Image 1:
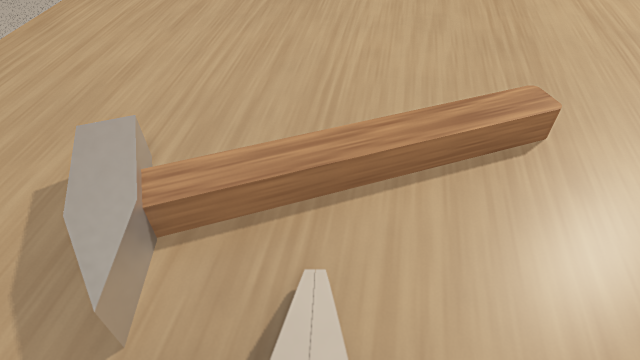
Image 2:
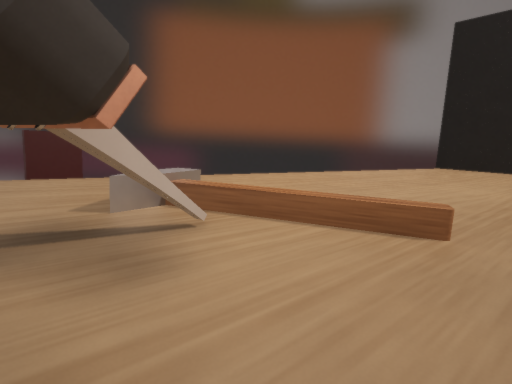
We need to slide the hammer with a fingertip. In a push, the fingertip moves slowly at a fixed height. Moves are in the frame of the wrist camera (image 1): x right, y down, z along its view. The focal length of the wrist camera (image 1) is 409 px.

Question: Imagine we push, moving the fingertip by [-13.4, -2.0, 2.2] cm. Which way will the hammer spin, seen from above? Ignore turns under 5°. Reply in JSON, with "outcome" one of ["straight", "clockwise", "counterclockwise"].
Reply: {"outcome": "clockwise"}
